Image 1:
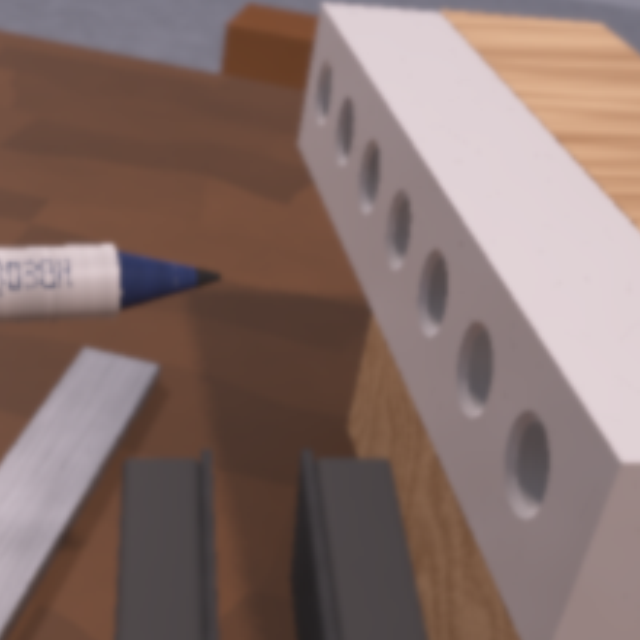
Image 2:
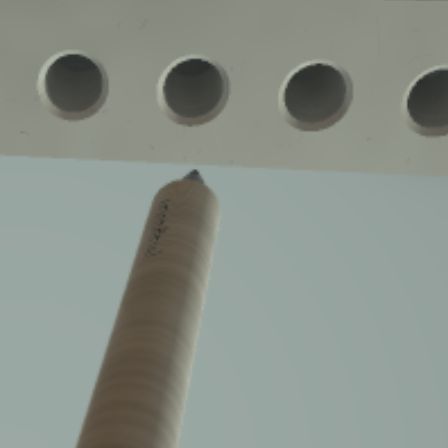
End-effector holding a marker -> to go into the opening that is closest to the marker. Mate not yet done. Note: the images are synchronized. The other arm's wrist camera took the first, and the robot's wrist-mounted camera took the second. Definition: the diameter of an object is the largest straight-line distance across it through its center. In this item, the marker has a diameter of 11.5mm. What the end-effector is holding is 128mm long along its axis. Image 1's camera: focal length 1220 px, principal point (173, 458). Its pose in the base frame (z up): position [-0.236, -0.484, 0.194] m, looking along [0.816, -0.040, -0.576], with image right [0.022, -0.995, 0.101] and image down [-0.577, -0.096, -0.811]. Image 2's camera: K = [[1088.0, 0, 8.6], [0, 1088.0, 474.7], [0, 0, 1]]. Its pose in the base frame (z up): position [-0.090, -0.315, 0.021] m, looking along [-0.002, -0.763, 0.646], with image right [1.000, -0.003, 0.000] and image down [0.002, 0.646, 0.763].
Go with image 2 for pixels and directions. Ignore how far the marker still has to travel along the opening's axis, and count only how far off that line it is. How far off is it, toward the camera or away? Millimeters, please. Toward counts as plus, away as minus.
-1.0 mm
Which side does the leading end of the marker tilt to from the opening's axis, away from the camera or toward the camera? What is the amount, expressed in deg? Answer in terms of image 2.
Away, 4°
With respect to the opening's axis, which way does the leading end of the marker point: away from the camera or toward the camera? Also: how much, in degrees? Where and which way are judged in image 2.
Away, 4°
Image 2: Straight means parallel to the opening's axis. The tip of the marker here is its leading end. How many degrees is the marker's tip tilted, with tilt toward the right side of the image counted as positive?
6°
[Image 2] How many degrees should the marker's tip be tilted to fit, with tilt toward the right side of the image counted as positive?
-6°
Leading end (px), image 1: (220, 276)
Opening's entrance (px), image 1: (432, 292)
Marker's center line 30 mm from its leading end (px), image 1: (34, 284)
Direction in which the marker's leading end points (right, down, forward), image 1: [0.98, -0.07, 0.20]
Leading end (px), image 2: (195, 172)
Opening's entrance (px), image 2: (193, 91)
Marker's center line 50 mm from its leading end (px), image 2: (161, 306)
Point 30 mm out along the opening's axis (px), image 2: (195, 153)
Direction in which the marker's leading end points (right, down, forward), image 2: [0.23, -0.59, 0.77]
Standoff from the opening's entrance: 35.9 mm
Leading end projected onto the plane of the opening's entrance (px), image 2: (192, 96)
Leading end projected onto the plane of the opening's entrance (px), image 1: (433, 287)
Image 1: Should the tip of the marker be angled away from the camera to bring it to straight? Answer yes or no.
no
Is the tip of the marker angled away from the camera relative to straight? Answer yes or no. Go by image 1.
yes
